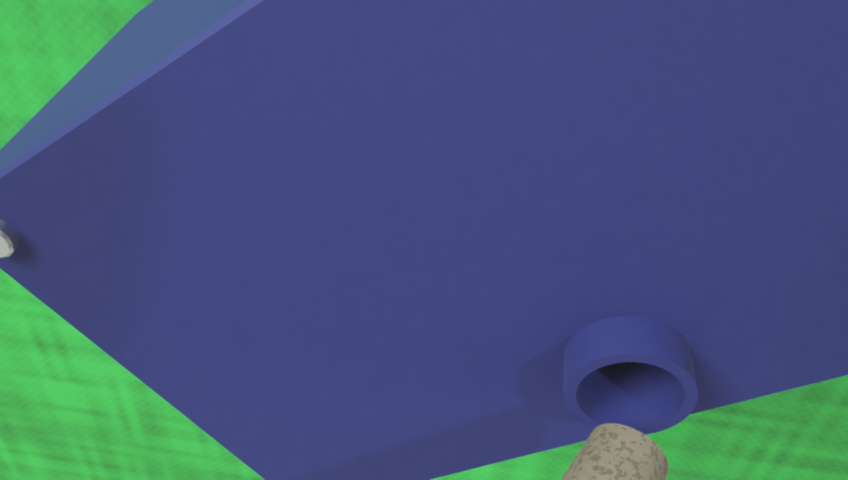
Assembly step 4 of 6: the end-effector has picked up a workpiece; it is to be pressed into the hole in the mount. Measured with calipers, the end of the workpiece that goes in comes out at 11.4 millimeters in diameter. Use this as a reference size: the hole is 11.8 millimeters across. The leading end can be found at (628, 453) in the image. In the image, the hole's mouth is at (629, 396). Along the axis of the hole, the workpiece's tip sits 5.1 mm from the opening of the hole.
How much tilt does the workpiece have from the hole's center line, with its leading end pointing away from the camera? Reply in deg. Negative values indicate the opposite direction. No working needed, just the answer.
+6
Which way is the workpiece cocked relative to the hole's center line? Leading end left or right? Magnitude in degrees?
Right, 24°
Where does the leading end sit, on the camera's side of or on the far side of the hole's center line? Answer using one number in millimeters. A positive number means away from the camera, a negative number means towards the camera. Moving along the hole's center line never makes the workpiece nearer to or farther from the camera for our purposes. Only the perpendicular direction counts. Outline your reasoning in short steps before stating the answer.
Leading end at (628, 453), hole at (629, 396)
Gap along the axis ≈ 5.1 mm
Pushed straight in, it lands at (625, 415)
Its miss has a component of 18.3 px away from the camera
Scale that way ≈ 5.5 px/mm
Offset = 18.3 / 5.5 = 3.3 mm
Final answer: +3.3
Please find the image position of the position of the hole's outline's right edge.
(685, 395)
